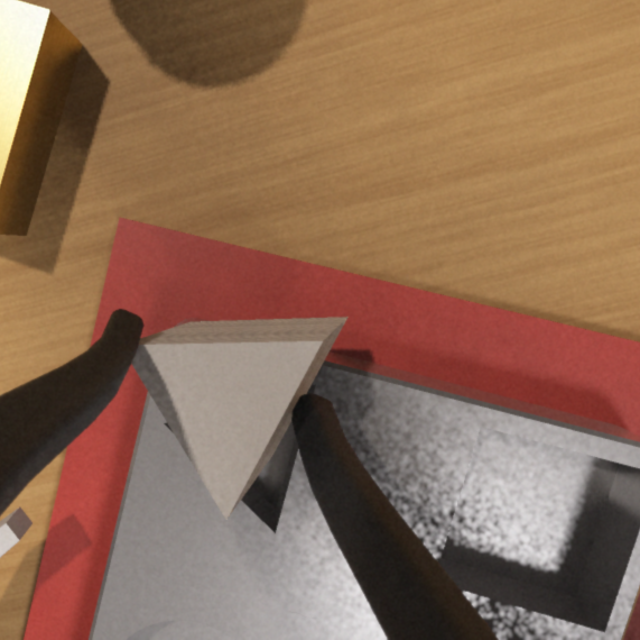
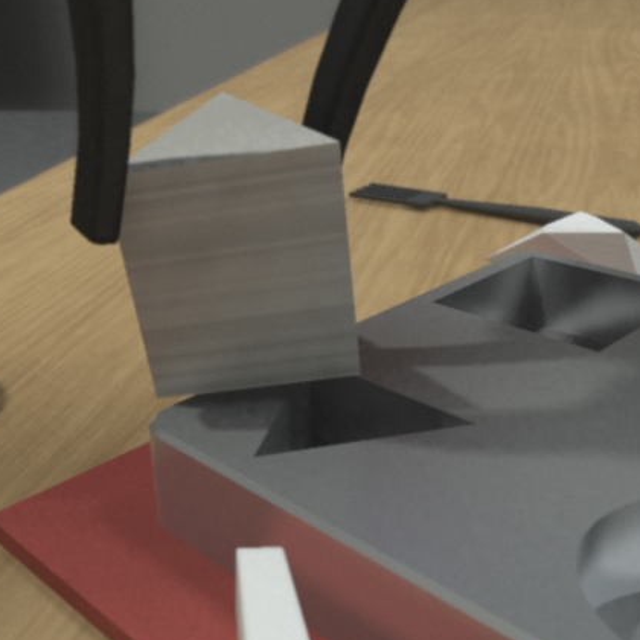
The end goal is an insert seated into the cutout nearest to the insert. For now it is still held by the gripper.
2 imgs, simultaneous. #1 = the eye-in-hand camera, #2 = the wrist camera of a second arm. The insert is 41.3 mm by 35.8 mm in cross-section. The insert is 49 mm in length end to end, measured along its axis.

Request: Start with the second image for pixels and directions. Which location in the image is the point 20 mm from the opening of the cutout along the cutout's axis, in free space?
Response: (345, 315)

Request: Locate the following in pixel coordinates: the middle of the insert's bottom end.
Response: (256, 353)

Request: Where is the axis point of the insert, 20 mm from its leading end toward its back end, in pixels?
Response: (243, 271)

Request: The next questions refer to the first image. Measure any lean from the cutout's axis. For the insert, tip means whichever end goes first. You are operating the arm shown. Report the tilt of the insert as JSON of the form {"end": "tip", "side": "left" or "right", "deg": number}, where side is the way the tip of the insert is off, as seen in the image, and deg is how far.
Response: {"end": "tip", "side": "right", "deg": 10}

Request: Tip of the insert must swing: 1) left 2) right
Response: 1

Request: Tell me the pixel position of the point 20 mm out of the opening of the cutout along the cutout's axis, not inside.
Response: (247, 469)

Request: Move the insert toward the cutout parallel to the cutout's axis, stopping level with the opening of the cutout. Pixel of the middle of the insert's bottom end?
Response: (269, 361)

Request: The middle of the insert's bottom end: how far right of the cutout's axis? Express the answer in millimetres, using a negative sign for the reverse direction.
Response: 4.7

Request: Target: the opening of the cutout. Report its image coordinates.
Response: (250, 447)

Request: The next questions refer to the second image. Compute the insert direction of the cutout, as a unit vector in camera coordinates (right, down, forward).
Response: [0.07, 0.90, 0.43]

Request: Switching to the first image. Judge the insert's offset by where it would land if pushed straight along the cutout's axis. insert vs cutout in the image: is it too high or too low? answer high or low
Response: high

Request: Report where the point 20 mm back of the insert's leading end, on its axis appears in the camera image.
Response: (251, 377)

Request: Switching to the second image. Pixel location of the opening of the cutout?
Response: (345, 409)

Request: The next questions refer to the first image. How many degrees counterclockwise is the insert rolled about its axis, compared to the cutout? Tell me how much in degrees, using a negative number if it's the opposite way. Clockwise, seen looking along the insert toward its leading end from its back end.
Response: -13

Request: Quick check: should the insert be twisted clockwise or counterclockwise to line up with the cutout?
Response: counterclockwise

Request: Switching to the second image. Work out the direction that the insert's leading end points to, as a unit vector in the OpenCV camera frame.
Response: [0.17, 0.81, 0.56]

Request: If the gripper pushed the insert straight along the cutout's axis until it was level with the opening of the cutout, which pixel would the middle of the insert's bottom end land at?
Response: (257, 374)

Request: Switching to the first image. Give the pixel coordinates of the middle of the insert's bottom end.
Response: (268, 364)

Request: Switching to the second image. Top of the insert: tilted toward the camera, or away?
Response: Toward

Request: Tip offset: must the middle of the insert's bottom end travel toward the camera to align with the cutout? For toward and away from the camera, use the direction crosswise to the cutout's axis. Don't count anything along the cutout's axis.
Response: yes
